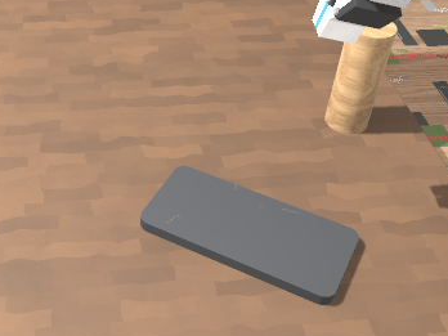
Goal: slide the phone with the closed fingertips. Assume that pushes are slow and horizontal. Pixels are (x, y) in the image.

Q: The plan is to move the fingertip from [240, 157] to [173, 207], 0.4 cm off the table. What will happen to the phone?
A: It slides, and turns counterclockwise by about 35° (seen from above).
